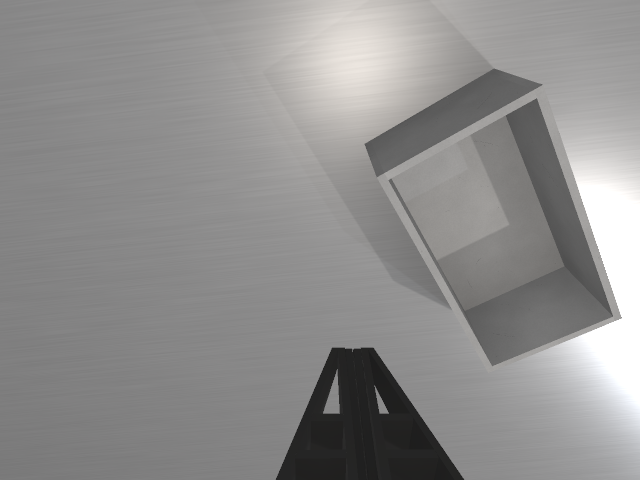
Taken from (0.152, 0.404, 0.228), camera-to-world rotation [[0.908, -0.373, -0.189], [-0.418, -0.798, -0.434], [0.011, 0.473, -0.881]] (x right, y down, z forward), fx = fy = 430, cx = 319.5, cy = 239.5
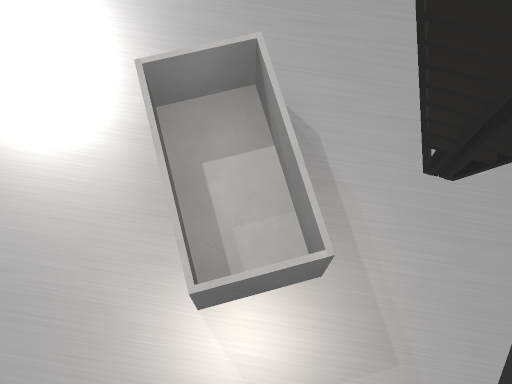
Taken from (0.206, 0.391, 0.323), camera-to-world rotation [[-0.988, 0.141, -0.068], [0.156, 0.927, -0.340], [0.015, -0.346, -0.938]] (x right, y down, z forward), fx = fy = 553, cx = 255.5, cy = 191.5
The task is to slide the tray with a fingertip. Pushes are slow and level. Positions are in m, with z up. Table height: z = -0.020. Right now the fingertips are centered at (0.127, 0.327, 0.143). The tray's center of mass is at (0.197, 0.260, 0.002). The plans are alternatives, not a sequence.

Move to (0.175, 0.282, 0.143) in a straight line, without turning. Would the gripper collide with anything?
No

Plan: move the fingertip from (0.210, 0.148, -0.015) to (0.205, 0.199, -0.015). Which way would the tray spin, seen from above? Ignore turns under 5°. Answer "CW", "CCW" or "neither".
neither

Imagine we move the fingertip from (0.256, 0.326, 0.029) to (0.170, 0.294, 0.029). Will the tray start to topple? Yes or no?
No

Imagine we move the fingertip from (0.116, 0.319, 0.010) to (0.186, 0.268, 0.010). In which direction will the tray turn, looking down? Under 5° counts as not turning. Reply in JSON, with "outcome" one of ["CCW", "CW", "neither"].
{"outcome": "CW"}

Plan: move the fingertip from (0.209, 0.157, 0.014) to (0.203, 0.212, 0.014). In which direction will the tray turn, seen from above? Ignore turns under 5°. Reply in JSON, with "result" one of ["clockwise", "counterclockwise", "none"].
{"result": "none"}
